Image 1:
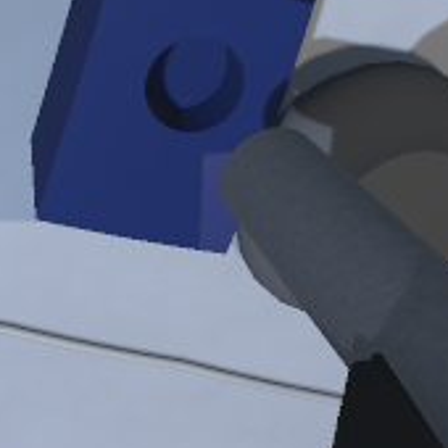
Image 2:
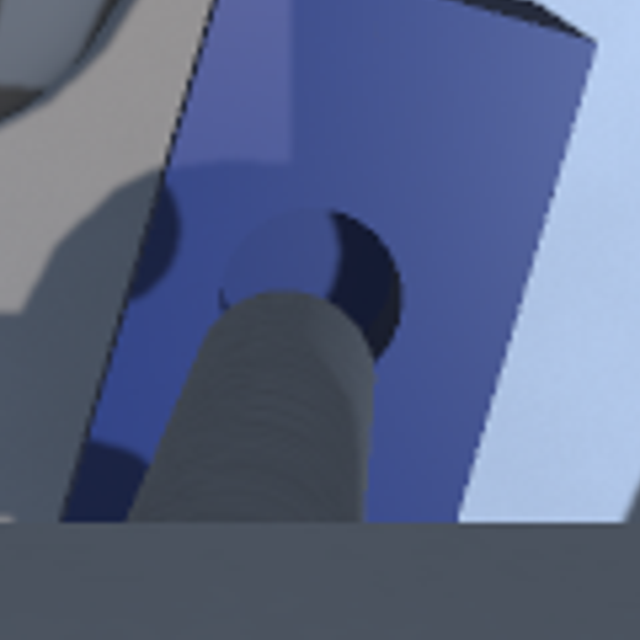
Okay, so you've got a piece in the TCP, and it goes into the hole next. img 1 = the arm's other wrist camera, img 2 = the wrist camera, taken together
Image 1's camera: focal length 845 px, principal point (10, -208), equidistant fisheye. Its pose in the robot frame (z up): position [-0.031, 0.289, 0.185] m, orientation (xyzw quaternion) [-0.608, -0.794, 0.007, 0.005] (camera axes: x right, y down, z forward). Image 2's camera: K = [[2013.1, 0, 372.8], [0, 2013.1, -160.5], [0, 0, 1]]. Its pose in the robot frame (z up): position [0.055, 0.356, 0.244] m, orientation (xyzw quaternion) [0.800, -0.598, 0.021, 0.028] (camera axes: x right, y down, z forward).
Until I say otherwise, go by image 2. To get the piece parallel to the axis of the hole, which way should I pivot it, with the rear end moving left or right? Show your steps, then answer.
Tip at (284, 380)
30 mm back along its center line: (255, 499)
If it were straight, that would be at (293, 506)
The difference has a component of 38.9 px left
At about 14.64 px/mm, that's 38.9 / 14.64 = 2.7 mm
Its rear end leans asin(2.7 / 30) = 5° that way, so its tip points right
So: Right
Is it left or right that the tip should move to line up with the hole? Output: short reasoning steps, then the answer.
Tip at (284, 380), hole at (311, 299)
Gap along the axis ≈ 35.9 mm
Pushed straight in, it lands at (276, 278)
Its miss has a component of 35.2 px left
Scale that way ≈ 9.89 px/mm
Offset = 35.2 / 9.89 = 3.6 mm
So: Right
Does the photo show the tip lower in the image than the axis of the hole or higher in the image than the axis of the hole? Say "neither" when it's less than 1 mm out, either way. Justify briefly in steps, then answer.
Tip at (284, 380), hole at (311, 299)
Gap along the axis ≈ 35.9 mm
Pushed straight in, it lands at (276, 278)
Its miss has a component of 21.5 px up in the image
Scale that way ≈ 9.84 px/mm
Offset = 21.5 / 9.84 = 2.2 mm
So: Higher
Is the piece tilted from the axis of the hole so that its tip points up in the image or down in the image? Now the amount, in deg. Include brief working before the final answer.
Tip at (284, 380)
30 mm back along its center line: (255, 499)
If it were straight, that would be at (293, 506)
The difference has a component of 7.5 px up in the image
At about 14.52 px/mm, that's 7.5 / 14.52 = 0.5 mm
Its rear end leans asin(0.5 / 30) = 1° that way, so its tip points down in the image
So: Down, 1°
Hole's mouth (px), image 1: (195, 85)
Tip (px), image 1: (270, 175)
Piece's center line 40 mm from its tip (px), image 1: (406, 323)
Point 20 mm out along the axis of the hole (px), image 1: (221, 124)
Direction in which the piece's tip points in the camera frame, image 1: [-0.09, 0.00, 1.00]
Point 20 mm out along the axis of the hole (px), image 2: (319, 353)
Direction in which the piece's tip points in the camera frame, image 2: [0.02, 0.00, 1.00]
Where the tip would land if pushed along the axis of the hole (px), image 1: (213, 95)
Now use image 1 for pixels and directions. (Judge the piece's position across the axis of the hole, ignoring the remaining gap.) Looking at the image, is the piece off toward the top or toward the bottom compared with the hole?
It's off toward the bottom of the image.
